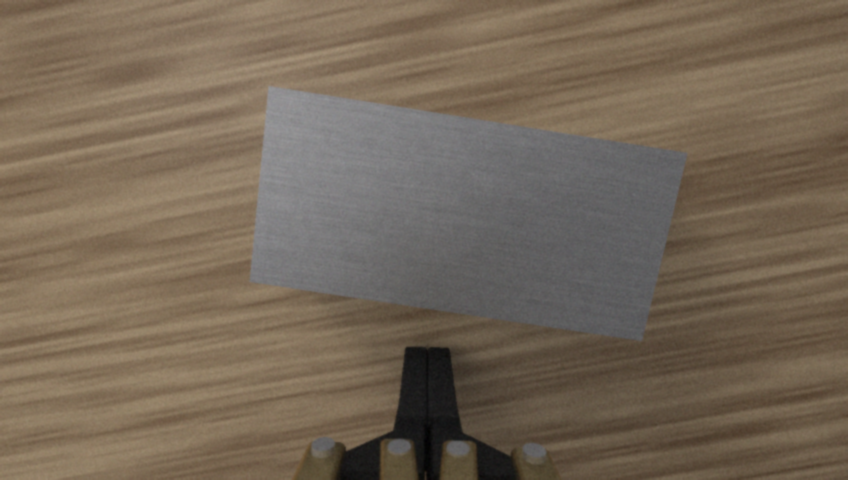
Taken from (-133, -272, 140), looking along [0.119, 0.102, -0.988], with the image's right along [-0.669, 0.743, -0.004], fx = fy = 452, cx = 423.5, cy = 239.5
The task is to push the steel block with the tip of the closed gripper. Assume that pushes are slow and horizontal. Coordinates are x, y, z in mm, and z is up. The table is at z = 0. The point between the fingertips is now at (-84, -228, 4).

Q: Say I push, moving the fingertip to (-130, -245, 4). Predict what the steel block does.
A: It slides, and turns counterclockwise by about 15° (seen from above).
